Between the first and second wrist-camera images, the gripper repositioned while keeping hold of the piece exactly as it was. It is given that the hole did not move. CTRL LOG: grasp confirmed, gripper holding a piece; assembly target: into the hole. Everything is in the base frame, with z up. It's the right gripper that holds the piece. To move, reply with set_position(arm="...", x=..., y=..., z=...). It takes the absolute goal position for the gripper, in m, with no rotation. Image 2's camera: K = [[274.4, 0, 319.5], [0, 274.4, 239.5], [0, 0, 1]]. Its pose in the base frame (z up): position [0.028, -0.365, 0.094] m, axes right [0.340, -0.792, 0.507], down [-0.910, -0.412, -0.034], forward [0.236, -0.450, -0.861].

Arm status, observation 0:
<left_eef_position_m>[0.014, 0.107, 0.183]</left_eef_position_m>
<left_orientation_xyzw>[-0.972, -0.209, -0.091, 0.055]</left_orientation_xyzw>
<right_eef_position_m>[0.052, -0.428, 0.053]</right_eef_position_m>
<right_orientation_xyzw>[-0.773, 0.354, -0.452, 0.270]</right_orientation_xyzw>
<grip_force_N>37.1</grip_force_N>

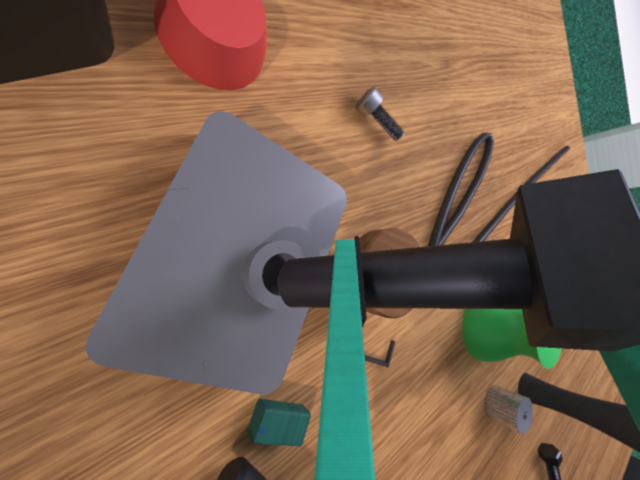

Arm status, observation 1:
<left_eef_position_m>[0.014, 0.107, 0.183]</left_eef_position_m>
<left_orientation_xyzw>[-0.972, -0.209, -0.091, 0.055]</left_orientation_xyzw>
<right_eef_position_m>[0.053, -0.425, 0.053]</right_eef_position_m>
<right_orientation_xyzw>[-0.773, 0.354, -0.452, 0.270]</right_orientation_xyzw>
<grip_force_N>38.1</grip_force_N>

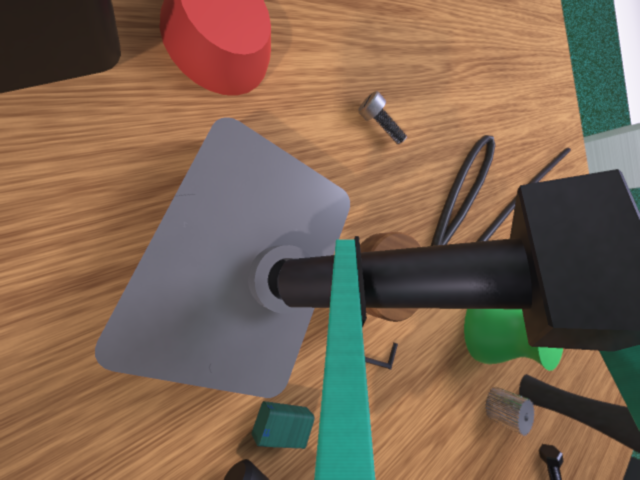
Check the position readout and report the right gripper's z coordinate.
0.053

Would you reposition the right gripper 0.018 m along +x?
set_position(arm="right", x=0.071, y=-0.425, z=0.053)

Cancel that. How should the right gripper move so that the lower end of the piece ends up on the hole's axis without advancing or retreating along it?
set_position(arm="right", x=0.055, y=-0.431, z=0.053)

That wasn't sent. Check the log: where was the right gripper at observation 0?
[0.052, -0.428, 0.053]
